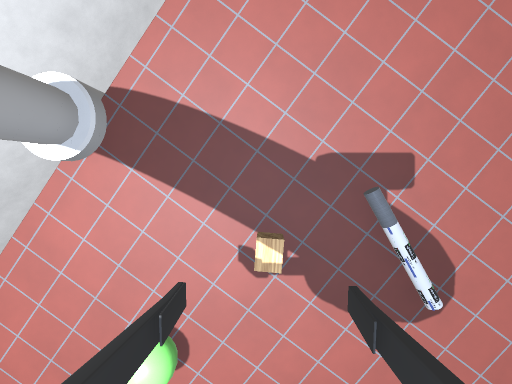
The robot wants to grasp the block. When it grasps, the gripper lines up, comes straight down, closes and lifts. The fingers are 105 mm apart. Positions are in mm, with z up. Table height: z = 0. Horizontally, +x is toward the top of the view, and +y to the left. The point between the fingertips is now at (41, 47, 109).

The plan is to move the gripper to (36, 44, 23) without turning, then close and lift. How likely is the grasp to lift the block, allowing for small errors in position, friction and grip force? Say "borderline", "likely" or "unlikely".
borderline

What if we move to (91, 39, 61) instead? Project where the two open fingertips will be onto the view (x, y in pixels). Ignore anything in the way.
(212, 208) and (338, 210)

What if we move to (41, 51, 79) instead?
(193, 274) and (328, 277)

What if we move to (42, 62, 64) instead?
(186, 266) and (310, 268)

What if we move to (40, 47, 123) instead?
(178, 307) and (355, 312)

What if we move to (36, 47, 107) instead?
(187, 299) and (346, 303)

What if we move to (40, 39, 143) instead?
(178, 329) and (385, 335)

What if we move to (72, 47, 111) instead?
(184, 248) and (350, 251)
